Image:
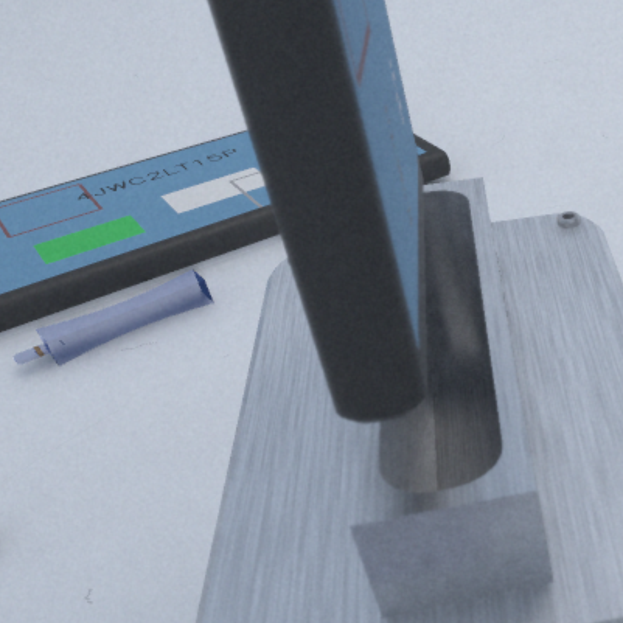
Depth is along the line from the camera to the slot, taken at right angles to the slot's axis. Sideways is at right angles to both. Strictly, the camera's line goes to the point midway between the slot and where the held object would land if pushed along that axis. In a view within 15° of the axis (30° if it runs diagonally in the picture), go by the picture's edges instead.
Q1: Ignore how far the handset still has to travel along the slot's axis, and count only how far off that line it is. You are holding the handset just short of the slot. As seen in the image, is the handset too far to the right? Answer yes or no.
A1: No
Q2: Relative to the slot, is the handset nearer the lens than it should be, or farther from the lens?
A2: Nearer
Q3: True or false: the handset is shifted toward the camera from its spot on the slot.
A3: True
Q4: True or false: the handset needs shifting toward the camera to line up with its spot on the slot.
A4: False
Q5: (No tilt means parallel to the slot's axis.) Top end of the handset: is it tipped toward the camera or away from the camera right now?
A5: away
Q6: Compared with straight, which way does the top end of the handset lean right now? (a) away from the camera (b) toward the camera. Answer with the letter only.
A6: a
